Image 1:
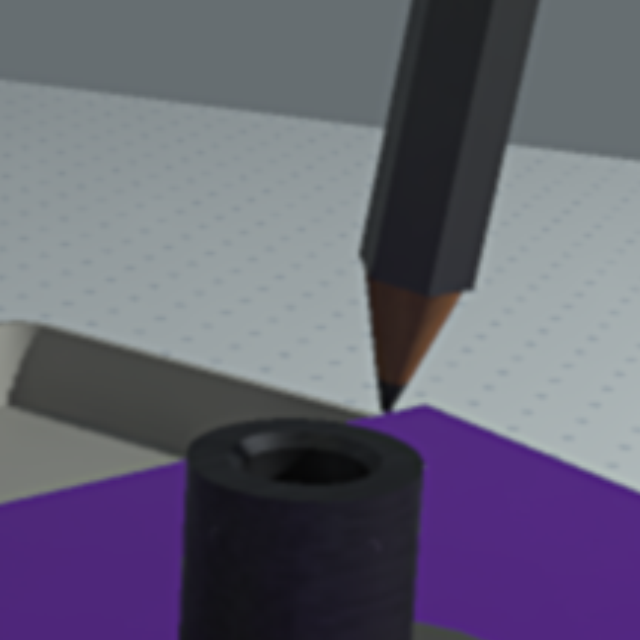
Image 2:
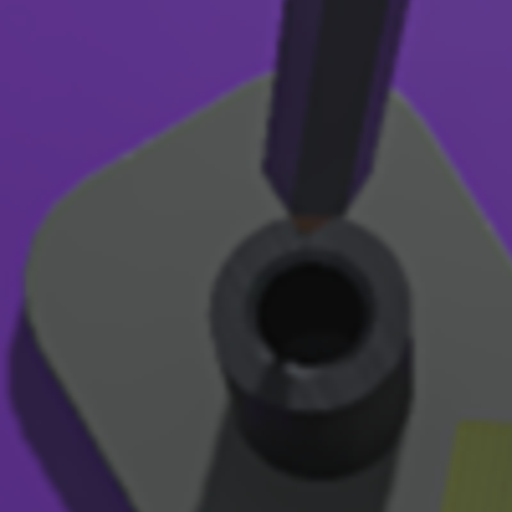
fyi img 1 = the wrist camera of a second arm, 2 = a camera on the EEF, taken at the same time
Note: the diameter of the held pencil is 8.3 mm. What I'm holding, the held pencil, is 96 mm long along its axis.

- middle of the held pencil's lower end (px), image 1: [385, 410]
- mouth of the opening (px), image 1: [305, 457]
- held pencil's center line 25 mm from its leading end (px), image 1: [461, 60]
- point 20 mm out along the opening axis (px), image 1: [321, 168]
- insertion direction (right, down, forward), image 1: [-0.06, 0.98, 0.21]
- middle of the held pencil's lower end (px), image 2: [305, 232]
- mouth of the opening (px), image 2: [310, 311]
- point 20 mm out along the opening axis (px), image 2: [297, 227]
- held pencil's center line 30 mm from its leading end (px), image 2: [340, 34]
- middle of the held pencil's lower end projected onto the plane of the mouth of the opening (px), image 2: [307, 246]
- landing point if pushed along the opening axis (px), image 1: [382, 456]
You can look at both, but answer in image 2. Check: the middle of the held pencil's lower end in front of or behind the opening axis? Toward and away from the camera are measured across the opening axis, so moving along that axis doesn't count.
behind
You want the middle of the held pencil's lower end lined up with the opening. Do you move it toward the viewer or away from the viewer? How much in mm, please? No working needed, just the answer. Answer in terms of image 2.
toward, 5 mm
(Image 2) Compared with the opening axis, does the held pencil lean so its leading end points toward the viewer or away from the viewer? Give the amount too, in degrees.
toward, 6°
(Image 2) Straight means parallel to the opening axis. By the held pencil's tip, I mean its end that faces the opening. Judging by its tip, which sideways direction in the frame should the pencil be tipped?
Right
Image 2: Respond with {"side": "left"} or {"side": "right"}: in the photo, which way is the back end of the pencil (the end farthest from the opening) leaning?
{"side": "right"}
